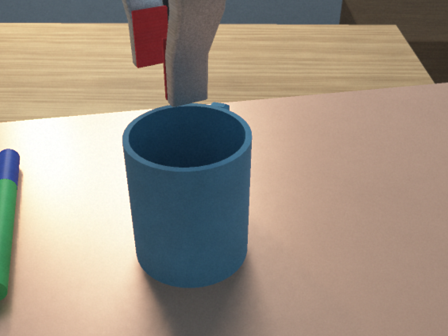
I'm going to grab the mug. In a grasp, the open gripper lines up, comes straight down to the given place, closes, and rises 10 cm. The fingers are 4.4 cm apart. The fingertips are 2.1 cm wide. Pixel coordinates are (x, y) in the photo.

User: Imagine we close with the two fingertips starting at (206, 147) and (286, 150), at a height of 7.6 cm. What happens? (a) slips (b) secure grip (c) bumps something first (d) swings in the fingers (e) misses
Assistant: b
